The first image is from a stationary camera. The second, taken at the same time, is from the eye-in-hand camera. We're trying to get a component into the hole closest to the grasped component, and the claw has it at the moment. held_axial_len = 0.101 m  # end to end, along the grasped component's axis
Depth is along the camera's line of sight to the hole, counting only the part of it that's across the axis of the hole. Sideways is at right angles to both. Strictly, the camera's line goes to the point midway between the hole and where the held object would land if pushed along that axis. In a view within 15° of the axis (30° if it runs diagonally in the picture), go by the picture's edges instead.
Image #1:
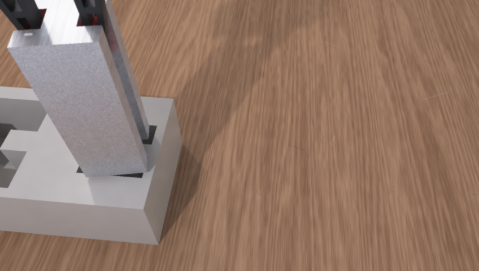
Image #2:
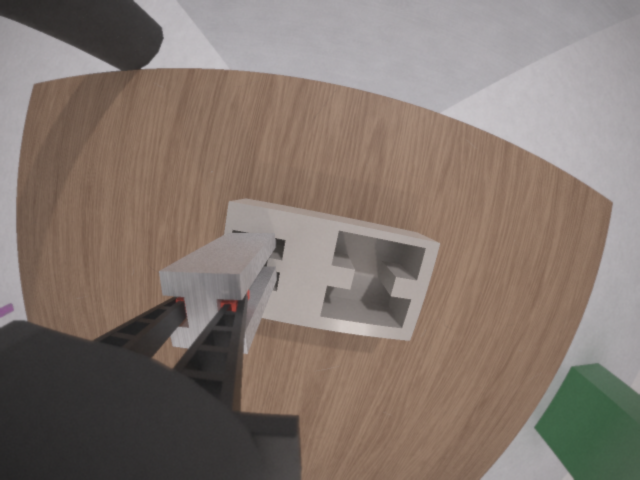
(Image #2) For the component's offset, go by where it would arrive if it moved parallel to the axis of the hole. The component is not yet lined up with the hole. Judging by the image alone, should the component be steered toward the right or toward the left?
Toward the right
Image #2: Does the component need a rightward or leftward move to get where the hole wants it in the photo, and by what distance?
Rightward, 1.4 mm
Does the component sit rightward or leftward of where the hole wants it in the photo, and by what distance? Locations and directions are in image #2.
Leftward, 1.4 mm
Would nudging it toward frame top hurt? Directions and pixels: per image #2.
Yes
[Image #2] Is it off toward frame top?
Yes
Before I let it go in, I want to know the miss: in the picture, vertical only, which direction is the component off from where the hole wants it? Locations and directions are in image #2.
Up
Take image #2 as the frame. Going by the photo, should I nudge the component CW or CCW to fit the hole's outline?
Nudge it 11° CW.
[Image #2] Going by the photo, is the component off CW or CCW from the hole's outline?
It's off 11° CCW.
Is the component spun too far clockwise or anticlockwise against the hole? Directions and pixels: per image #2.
anticlockwise
